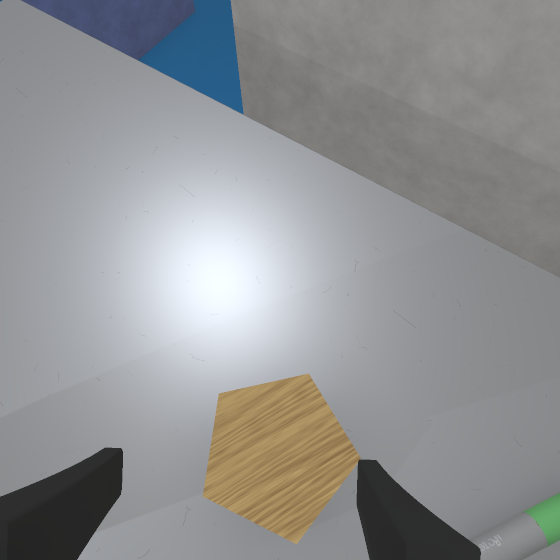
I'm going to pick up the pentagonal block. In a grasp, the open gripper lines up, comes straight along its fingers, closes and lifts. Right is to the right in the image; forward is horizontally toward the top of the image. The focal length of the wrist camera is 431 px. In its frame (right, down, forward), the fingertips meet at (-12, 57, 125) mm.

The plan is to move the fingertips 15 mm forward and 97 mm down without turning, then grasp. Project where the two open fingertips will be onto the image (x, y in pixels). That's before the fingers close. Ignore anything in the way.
(192, 441) and (326, 448)

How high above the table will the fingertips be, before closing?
15 mm

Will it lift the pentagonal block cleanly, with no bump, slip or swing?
No

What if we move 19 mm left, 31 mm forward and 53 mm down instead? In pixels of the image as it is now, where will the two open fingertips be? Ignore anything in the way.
(132, 396) and (289, 403)

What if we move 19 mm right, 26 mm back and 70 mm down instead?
(217, 543) and (382, 552)
